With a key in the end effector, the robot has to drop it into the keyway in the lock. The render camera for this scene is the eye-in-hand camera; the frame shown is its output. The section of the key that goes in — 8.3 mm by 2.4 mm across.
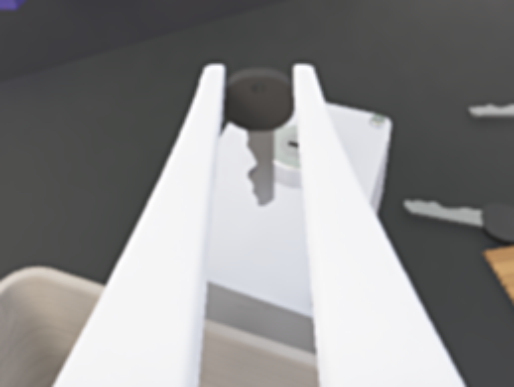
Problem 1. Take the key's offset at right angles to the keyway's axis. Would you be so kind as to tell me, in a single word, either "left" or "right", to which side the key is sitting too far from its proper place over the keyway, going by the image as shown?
left

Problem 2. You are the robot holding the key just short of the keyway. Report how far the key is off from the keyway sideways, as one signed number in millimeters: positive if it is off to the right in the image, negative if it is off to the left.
-12 mm

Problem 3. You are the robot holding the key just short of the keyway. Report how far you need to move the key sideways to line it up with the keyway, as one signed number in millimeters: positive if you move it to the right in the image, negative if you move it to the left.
+12 mm

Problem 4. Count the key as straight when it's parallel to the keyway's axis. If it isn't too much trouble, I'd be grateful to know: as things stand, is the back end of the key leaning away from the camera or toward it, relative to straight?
Toward

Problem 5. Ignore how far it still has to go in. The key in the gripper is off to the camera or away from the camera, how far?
To the camera, 40 mm.
